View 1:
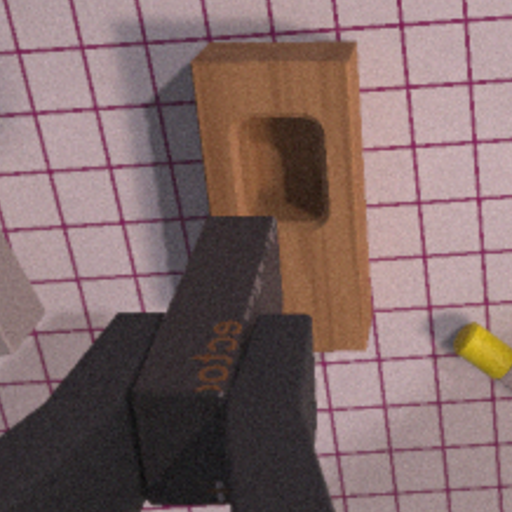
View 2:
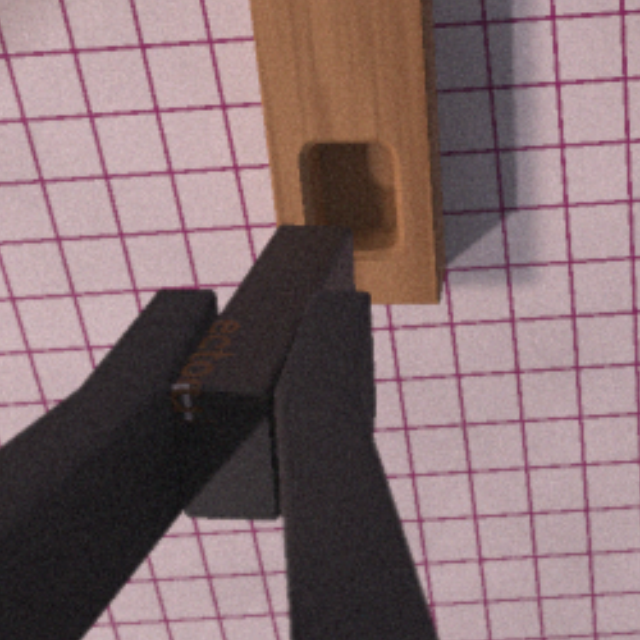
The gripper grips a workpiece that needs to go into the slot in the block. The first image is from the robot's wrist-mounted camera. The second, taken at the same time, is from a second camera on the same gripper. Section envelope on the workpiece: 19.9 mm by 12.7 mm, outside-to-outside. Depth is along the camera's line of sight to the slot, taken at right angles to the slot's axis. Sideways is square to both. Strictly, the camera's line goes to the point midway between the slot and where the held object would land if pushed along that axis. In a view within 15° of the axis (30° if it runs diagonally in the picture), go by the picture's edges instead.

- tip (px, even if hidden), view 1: (245, 263)
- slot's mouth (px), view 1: (280, 173)
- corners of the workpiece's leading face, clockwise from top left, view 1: (207, 217), (274, 217), (281, 307), (218, 307)
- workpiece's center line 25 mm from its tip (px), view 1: (220, 341)
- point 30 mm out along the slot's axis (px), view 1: (253, 231)
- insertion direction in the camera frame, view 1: [-0.01, -0.41, 0.91]
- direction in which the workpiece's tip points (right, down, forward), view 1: [-0.05, -0.46, 0.89]
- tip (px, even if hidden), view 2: (318, 278)
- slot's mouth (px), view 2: (352, 200)
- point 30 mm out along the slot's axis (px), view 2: (326, 271)
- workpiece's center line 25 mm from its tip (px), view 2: (280, 350)
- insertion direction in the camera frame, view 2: [-0.01, -0.41, 0.91]
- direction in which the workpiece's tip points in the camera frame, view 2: [0.03, -0.35, 0.93]
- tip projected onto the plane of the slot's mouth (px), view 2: (352, 188)
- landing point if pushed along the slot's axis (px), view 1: (280, 185)
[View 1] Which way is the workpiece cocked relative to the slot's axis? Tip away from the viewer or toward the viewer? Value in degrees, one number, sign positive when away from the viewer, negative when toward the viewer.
-2
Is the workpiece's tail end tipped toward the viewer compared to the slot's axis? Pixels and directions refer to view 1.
no
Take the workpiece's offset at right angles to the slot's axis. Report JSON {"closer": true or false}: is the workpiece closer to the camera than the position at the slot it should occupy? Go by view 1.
{"closer": false}
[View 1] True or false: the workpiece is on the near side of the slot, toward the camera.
False
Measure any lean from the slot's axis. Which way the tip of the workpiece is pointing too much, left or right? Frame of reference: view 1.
It points too much to the left.
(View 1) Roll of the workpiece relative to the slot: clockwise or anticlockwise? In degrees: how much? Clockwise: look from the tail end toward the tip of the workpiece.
2° clockwise
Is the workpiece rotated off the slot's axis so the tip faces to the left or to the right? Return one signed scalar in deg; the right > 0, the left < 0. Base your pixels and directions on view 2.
+3
